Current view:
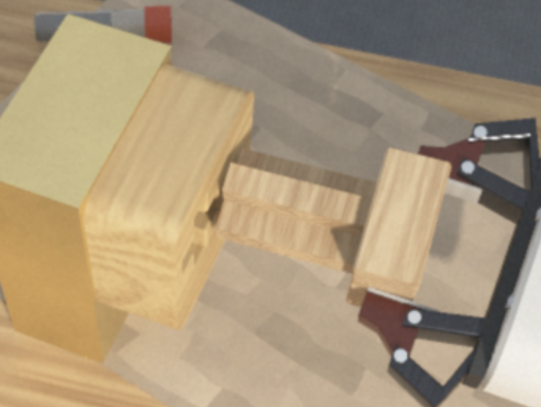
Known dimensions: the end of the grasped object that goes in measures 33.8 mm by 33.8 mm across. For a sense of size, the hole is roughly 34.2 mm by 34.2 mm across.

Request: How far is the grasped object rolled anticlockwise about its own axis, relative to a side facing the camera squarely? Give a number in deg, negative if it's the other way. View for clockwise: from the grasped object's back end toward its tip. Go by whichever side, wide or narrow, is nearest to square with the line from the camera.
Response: -20

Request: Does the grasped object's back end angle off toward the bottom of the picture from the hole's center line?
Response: No

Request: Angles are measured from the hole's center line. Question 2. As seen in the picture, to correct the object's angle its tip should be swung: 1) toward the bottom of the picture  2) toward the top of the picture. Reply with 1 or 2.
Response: 2

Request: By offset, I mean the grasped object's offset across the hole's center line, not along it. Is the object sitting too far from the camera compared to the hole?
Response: Yes

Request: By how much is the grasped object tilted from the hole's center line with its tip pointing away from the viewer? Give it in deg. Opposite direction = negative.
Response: -3

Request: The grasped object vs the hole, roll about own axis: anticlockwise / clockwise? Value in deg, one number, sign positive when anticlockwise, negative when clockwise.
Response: 16

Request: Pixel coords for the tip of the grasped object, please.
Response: (228, 192)

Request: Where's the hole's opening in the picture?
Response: (200, 233)

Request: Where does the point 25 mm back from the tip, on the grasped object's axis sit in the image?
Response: (291, 209)

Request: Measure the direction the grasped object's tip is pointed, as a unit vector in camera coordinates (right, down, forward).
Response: [-0.96, -0.26, 0.13]

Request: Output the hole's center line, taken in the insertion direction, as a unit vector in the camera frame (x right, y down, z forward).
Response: [-0.93, -0.33, 0.17]

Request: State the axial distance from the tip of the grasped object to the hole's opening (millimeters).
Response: 2.8

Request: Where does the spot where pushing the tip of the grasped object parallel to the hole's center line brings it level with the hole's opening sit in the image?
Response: (221, 190)
